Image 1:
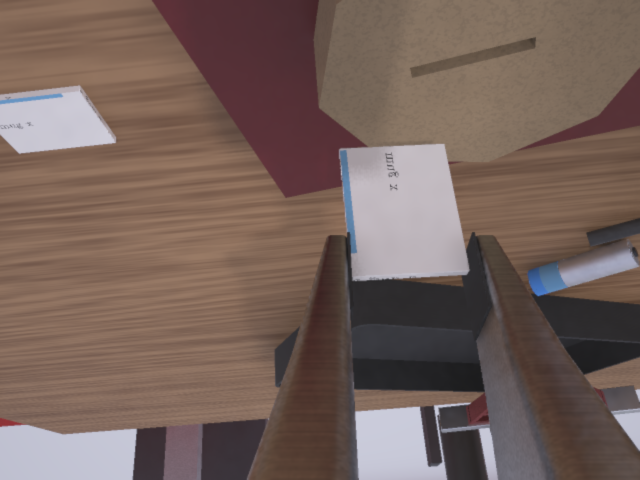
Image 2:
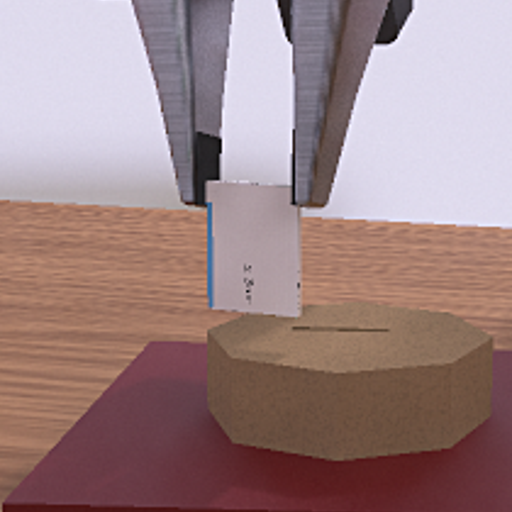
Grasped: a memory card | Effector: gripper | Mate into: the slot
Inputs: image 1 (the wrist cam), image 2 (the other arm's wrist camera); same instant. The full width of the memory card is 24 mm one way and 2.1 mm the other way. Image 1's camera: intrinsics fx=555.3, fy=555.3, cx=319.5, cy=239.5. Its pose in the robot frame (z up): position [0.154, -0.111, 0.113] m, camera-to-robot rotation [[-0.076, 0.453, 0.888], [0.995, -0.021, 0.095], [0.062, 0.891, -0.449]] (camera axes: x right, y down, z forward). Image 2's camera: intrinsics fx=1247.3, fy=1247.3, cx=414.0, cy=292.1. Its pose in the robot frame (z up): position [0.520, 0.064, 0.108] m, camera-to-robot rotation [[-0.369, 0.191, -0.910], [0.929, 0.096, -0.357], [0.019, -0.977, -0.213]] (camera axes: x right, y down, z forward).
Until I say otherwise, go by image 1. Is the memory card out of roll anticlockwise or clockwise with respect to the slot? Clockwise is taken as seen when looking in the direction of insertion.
clockwise
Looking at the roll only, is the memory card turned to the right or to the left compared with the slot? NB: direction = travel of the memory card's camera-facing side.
right
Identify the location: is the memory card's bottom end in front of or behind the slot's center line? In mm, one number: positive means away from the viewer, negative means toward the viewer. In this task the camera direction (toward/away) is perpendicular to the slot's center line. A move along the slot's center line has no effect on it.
+14
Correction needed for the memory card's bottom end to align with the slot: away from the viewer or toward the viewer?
toward
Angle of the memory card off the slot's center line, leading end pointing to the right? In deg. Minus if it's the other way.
-0.1
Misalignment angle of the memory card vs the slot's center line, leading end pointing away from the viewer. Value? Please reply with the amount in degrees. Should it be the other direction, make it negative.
+0.3
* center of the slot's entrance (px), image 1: [471, 58]
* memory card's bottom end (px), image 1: [391, 148]
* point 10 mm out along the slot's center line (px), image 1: [481, 96]
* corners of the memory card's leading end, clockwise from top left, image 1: [339, 148], [444, 143], [442, 148], [339, 153]
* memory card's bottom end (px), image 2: [254, 312]
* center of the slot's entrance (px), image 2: [340, 329]
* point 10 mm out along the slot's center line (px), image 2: [340, 291]
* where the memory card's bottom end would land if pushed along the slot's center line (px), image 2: [254, 341]
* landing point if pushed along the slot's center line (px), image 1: [387, 122]
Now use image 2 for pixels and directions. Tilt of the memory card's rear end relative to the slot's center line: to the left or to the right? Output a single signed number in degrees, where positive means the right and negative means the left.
+0.1
